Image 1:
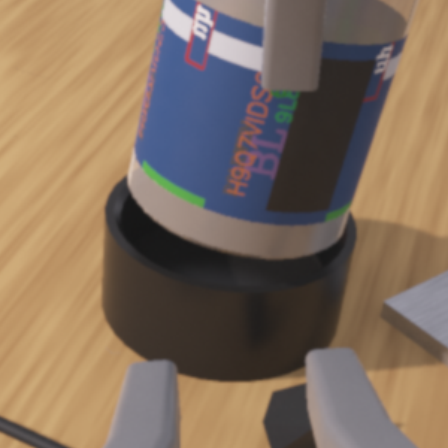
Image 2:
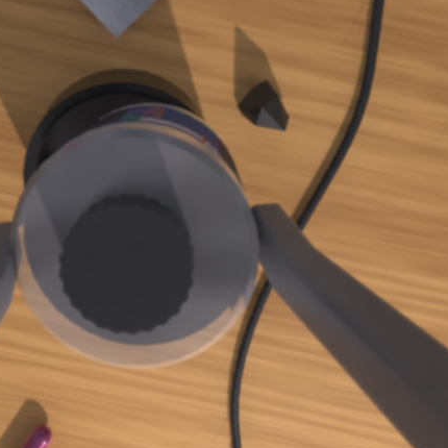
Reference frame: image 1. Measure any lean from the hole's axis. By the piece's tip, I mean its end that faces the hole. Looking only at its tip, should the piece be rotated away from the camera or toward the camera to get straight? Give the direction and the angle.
Away from the camera, 6°

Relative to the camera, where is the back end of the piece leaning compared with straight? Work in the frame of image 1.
Away from the camera

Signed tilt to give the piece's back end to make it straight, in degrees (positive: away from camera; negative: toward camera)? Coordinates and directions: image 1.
-6°

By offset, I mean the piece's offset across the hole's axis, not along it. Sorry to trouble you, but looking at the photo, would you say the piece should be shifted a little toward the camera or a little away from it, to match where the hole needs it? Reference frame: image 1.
away

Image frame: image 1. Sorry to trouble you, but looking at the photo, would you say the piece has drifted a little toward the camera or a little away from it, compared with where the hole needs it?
toward

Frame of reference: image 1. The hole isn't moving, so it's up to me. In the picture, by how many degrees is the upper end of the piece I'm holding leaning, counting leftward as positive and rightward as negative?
-7°

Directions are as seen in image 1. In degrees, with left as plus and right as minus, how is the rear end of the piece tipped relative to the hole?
-7°

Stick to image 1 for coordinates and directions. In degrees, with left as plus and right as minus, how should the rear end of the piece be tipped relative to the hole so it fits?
+7°
